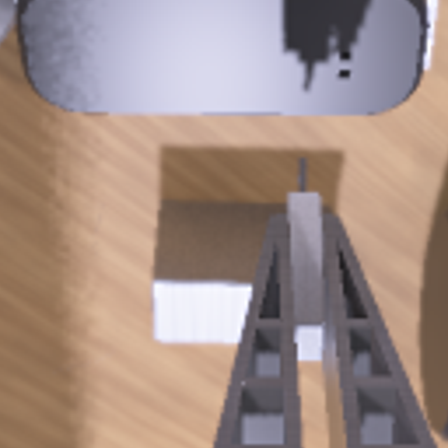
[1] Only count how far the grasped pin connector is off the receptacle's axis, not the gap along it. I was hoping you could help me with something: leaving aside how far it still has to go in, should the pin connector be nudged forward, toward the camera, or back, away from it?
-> forward
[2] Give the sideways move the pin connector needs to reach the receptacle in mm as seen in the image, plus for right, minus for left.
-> +7.6 mm
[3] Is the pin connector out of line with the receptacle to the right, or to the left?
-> left
